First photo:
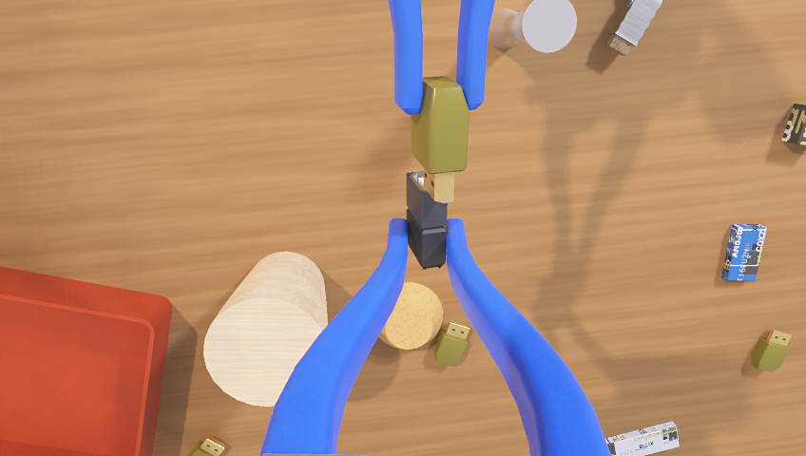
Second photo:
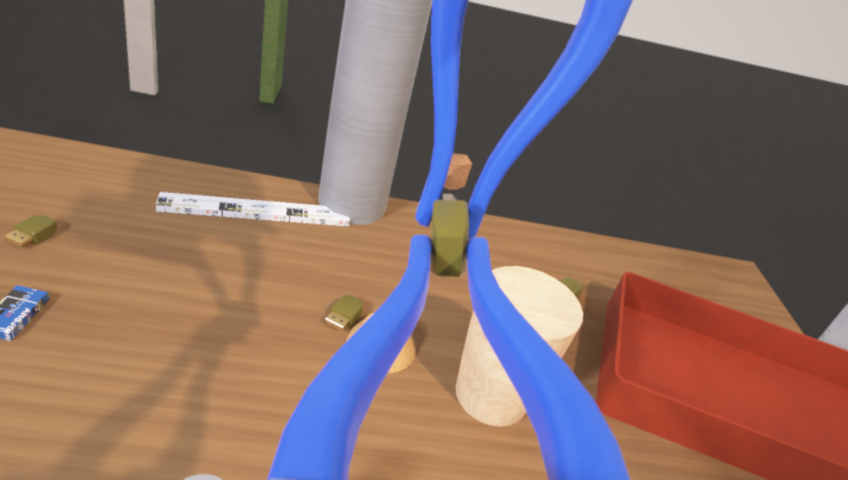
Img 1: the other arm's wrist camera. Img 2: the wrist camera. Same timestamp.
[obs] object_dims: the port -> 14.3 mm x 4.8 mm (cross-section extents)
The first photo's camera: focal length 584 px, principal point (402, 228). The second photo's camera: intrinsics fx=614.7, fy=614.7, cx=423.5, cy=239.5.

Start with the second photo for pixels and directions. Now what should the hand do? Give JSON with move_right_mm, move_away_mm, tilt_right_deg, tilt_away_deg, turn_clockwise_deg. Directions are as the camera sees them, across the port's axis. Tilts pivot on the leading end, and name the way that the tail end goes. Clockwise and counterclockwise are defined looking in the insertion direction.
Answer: {"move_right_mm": -0.1, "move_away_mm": 8.7, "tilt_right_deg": 0, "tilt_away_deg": 0, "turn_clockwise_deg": 0}
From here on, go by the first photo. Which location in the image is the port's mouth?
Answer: (426, 182)
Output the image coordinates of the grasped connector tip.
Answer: (436, 193)
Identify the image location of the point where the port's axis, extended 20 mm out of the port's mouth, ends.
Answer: (427, 111)
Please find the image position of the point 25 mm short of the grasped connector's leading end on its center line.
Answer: (439, 100)
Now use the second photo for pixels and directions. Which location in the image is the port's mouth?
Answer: (448, 238)
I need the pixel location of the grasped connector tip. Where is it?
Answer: (449, 214)
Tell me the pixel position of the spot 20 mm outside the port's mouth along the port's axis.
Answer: (448, 268)
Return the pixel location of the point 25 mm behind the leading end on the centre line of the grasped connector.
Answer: (449, 249)
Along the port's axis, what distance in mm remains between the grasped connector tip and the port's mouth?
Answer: 0.2 mm
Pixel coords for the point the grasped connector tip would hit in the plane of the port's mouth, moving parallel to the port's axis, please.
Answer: (449, 214)
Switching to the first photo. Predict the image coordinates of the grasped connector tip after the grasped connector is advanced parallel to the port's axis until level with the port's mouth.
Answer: (436, 193)
